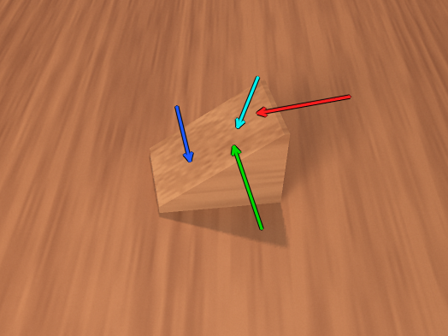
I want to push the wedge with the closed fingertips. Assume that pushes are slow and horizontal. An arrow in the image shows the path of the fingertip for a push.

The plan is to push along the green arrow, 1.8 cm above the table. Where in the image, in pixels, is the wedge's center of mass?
[229, 153]

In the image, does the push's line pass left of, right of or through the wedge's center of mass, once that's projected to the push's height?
Through it

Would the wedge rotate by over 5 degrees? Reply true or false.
false
